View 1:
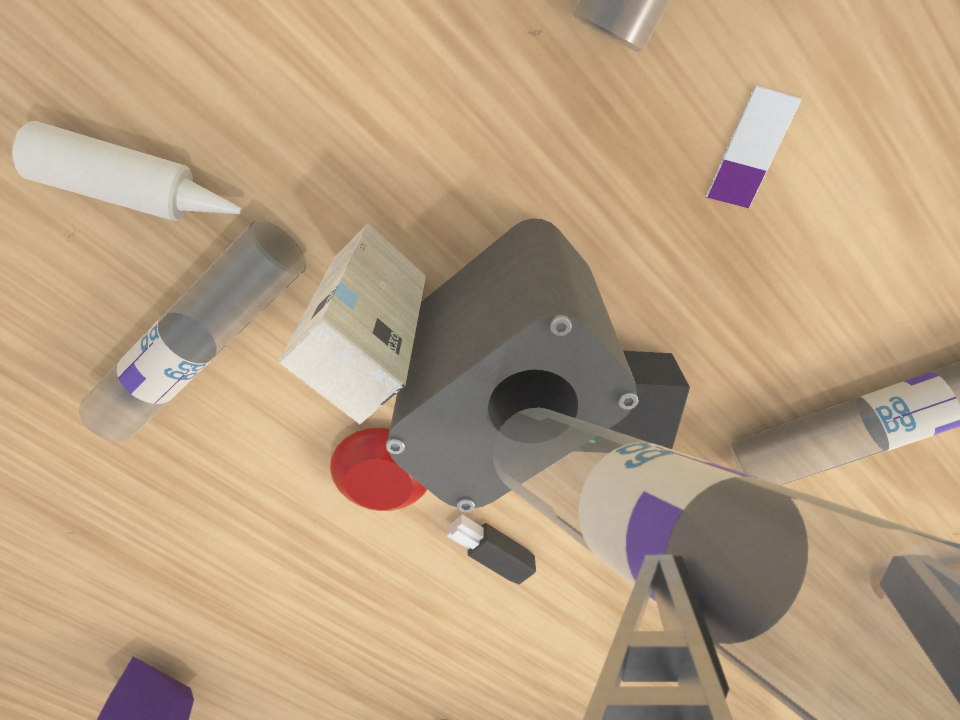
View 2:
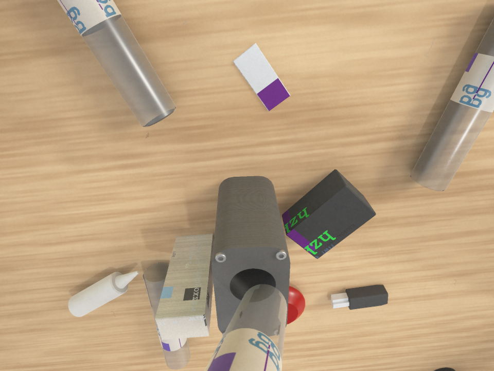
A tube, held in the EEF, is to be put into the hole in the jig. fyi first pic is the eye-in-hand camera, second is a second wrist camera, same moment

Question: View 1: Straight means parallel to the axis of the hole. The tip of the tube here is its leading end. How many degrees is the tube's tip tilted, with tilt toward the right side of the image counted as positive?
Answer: -19°

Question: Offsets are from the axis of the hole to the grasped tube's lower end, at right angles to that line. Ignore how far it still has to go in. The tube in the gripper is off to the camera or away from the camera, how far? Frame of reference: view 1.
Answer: Away from the camera, 7.7 mm.

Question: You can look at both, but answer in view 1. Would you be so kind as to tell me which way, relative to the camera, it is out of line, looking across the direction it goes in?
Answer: Away from the camera

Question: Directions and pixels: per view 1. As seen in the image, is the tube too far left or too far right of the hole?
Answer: Too far left

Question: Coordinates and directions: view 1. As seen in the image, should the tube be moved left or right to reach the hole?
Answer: Right

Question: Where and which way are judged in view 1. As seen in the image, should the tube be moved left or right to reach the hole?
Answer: Right

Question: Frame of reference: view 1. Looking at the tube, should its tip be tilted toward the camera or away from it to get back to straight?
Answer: toward

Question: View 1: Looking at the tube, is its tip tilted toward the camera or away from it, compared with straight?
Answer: away

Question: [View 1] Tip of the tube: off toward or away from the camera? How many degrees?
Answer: Away, 26°
